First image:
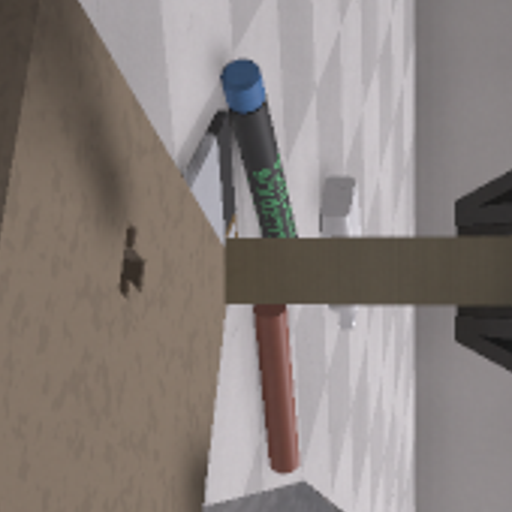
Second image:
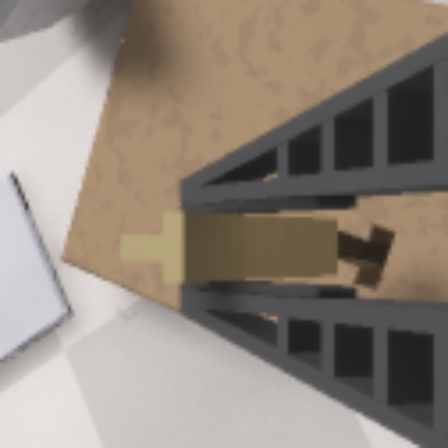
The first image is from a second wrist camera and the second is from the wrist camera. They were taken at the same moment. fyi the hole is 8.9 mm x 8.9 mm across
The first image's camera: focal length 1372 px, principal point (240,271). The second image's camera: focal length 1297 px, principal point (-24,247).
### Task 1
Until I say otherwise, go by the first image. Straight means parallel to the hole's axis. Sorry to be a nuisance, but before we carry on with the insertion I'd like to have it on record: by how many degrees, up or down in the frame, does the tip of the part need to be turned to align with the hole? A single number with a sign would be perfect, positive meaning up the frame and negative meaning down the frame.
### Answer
+3°

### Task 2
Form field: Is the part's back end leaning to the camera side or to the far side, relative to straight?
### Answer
The back end leans 7° to the camera side.

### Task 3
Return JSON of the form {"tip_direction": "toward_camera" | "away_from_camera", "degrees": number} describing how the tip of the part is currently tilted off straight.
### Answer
{"tip_direction": "away_from_camera", "degrees": 7}

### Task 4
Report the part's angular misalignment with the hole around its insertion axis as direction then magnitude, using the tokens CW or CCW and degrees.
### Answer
CCW 18

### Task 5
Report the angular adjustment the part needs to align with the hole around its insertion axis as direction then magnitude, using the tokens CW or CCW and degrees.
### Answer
CW 18

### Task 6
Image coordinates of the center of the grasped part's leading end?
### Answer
(234,271)

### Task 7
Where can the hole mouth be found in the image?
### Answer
(134,264)

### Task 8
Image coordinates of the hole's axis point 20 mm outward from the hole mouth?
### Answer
(295,272)

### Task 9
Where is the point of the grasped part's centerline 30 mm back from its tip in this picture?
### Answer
(484,271)

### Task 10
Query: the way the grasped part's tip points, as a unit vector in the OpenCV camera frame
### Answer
[-0.94, 0.00, 0.33]

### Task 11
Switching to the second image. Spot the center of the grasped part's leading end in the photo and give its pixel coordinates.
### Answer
(310,247)

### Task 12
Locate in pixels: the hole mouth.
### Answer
(358,252)

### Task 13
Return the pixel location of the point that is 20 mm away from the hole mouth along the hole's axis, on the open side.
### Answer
(286,246)

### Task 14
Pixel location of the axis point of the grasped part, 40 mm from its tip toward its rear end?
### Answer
(173,247)

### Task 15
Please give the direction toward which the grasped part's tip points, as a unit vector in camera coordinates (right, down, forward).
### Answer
[0.60, 0.00, 0.80]

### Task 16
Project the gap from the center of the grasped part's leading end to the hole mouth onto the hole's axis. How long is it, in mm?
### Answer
12 mm

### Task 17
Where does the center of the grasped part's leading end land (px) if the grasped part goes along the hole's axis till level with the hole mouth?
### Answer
(354,251)

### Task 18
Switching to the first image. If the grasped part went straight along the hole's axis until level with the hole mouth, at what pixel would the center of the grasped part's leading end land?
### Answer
(135,266)
